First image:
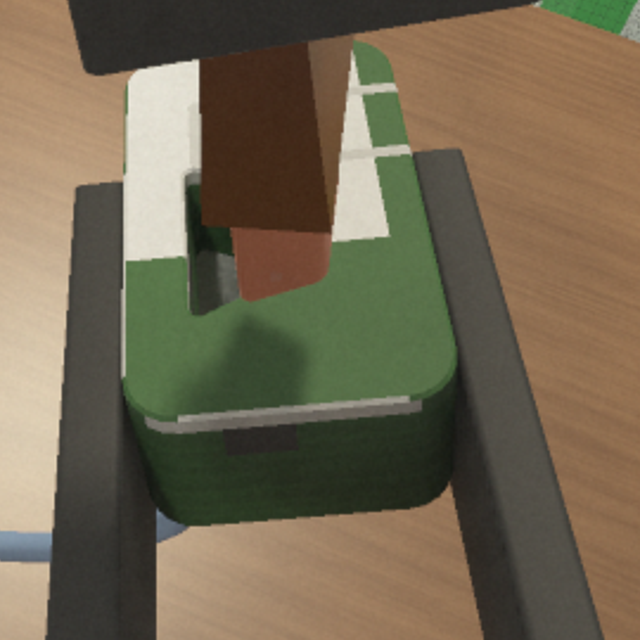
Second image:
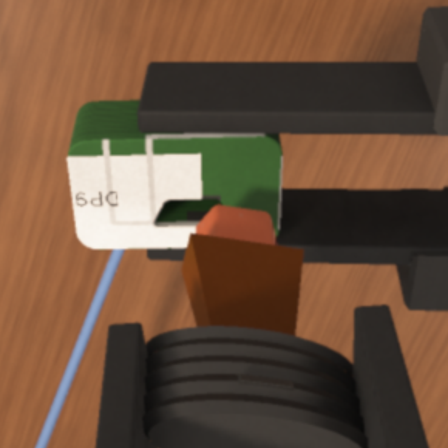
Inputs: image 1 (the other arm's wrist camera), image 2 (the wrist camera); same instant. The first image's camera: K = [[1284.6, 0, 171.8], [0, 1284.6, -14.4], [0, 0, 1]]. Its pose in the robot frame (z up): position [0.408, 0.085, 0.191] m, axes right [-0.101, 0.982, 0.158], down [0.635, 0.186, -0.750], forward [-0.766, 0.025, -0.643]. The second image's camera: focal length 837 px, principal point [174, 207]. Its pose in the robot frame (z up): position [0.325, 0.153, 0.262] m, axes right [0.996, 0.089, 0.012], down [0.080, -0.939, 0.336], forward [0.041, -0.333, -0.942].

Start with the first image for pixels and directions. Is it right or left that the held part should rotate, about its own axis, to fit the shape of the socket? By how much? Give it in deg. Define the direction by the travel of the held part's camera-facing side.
12° right

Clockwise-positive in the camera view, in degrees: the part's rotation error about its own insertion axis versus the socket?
12°

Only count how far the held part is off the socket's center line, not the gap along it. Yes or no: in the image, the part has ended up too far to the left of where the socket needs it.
No

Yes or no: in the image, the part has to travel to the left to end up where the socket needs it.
Yes
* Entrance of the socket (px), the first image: [224, 235]
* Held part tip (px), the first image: [293, 225]
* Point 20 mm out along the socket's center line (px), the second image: [193, 278]
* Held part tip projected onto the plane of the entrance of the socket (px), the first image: [301, 311]
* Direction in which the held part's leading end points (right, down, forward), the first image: [0.12, 0.77, 0.62]
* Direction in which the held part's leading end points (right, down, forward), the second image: [0.01, -0.58, 0.81]
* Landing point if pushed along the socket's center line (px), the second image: [236, 188]
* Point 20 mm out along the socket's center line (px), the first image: [199, 66]
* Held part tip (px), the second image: [238, 220]
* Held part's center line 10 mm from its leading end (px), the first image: [285, 133]
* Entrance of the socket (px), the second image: [192, 213]

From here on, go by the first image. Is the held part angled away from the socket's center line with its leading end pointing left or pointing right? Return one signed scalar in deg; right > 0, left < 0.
0

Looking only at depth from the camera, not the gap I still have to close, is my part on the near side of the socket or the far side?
It's on the near side.
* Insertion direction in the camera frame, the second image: [0.01, -0.58, 0.81]

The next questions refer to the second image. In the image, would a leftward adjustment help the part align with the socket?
Yes

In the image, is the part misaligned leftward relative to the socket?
No
